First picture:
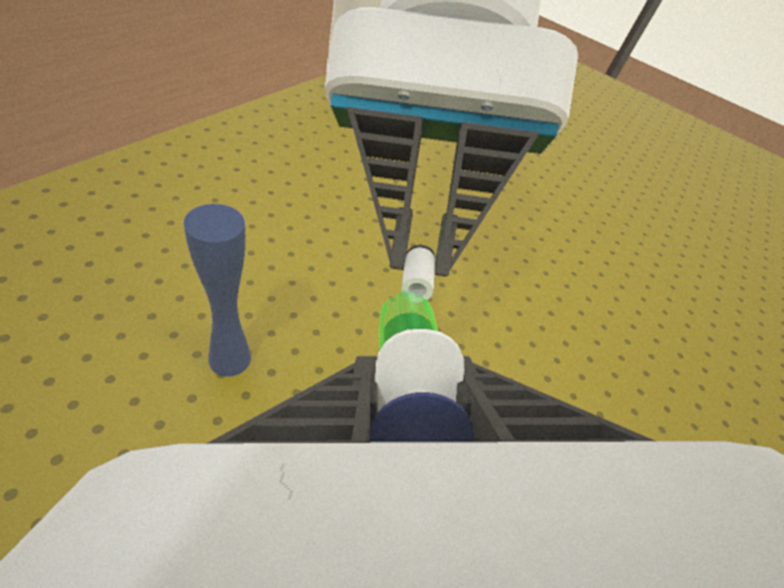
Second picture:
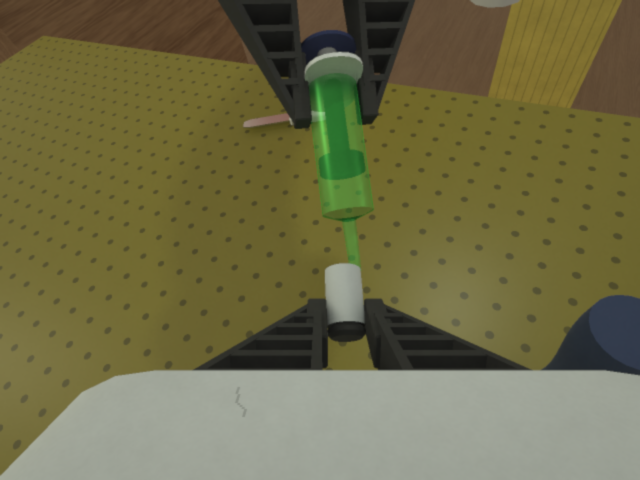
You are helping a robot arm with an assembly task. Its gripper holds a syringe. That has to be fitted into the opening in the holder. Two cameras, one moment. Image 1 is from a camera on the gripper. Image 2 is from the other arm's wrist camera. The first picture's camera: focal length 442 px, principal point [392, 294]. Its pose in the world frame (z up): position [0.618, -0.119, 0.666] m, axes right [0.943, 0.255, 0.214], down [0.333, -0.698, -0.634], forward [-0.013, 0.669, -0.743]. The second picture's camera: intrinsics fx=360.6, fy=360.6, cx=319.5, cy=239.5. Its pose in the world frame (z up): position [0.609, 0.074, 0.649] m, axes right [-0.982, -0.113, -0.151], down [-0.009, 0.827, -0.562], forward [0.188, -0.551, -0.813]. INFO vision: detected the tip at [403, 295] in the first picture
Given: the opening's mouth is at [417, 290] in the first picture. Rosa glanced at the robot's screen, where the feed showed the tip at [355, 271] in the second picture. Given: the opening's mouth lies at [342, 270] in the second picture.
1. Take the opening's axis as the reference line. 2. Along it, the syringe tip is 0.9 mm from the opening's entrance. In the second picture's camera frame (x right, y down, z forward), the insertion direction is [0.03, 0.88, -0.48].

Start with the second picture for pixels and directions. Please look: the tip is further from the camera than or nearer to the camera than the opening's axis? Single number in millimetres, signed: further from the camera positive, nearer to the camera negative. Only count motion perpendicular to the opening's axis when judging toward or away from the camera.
+3.6

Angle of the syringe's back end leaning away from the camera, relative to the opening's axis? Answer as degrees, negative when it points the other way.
-22

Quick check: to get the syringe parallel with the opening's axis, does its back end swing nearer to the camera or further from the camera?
further

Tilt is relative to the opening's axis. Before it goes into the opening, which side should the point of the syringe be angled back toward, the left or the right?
It should be angled back toward the left.

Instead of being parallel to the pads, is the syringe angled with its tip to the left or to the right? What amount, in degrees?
0°

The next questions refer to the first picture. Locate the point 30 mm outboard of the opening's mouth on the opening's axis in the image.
[411, 343]

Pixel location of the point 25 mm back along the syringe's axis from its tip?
[406, 319]

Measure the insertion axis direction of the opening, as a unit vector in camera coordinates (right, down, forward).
[0.11, -0.66, 0.74]

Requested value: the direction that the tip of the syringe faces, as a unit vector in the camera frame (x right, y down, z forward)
[-0.02, -0.36, 0.93]

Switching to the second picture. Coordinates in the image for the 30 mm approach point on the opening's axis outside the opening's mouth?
[338, 203]

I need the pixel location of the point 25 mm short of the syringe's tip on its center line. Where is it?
[347, 207]

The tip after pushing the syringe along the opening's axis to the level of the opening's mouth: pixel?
[355, 273]

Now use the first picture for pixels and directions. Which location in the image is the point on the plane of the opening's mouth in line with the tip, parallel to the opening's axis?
[404, 294]
